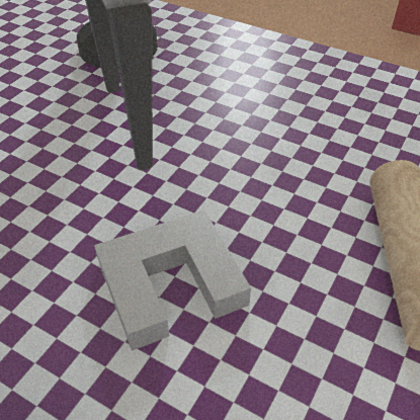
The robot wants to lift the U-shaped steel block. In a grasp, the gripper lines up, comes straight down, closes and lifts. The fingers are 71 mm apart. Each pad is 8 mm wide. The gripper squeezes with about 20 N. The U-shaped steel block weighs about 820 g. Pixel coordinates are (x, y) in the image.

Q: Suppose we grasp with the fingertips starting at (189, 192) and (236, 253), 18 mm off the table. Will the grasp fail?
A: Yes.
